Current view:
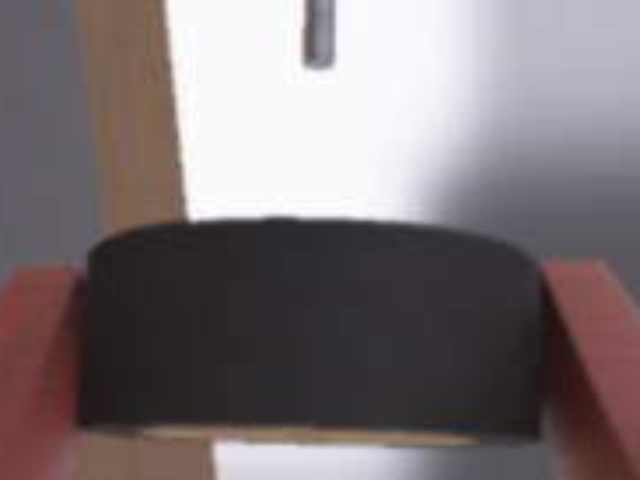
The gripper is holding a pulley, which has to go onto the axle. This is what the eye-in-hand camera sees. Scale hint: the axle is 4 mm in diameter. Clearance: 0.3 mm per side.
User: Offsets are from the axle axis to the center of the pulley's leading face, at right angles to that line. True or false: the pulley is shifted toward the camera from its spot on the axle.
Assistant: True
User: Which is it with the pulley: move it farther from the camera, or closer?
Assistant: Move it farther from the camera, 2.1 mm.
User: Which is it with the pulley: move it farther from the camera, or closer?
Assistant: Move it farther from the camera, 2.1 mm.
